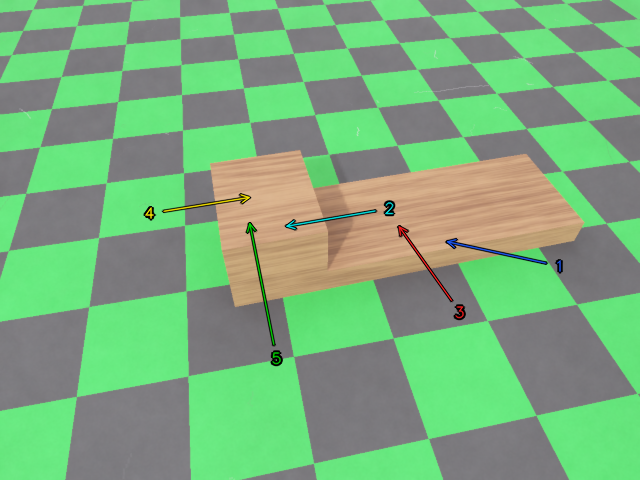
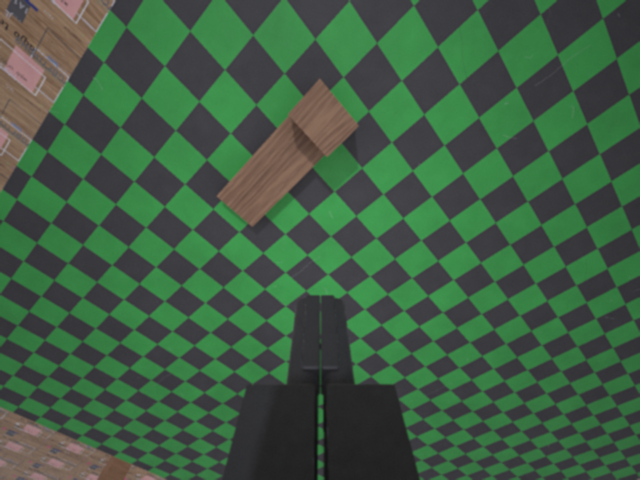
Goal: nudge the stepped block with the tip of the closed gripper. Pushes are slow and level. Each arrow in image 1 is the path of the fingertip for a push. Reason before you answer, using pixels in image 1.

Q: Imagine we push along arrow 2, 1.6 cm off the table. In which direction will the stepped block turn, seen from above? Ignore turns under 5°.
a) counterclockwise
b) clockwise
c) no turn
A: Center of mass: (357, 220)
Path: (375, 210) to (286, 226)
Looking along the push, its line passes 0.1 cm right of the center of mass.
That leaves almost no lever to turn it.
Answer: c
